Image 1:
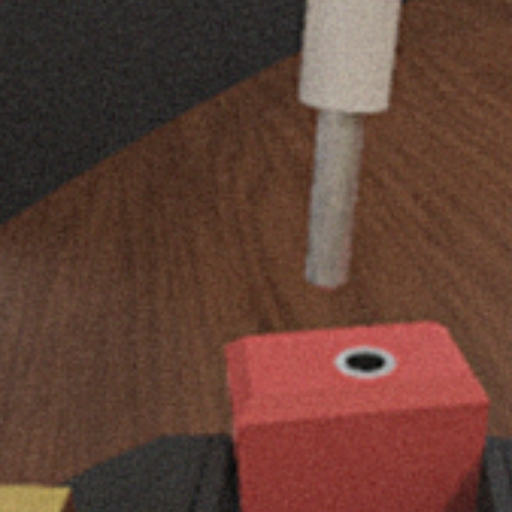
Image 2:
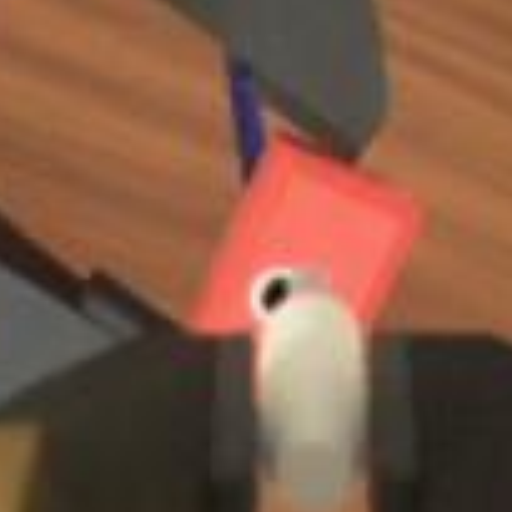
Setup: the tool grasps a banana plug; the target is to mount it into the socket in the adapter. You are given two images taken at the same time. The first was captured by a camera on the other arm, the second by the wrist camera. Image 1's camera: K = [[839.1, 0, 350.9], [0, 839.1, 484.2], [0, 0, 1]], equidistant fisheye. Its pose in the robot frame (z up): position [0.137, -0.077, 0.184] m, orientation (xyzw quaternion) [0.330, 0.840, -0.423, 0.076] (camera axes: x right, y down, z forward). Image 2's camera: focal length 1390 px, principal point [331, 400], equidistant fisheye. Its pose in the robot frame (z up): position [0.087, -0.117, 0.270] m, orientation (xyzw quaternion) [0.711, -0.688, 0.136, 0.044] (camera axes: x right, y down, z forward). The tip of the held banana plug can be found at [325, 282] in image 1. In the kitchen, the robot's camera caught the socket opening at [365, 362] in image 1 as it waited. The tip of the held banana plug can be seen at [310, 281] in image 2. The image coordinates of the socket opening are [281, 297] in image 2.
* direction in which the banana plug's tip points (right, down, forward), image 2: [-0.02, -0.34, 0.94]
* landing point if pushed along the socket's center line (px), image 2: [303, 263]
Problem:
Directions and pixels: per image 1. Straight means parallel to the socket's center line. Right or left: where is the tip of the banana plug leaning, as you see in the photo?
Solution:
left
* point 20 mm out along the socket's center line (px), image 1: [369, 173]
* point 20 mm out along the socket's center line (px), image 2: [293, 346]
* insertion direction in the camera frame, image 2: [-0.08, -0.28, 0.96]
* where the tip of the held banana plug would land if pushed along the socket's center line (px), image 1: [325, 362]
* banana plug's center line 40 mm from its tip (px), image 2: [313, 441]
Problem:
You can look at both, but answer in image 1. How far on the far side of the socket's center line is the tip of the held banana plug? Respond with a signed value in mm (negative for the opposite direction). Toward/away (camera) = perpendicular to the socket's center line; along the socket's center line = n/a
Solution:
0
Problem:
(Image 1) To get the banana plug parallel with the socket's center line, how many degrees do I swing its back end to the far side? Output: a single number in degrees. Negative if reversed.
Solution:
1
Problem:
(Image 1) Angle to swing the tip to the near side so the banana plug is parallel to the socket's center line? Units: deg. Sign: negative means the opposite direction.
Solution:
1
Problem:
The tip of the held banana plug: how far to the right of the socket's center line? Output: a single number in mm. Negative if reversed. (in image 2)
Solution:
2
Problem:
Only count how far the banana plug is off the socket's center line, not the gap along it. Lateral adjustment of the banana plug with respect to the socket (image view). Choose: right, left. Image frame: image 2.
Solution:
Left
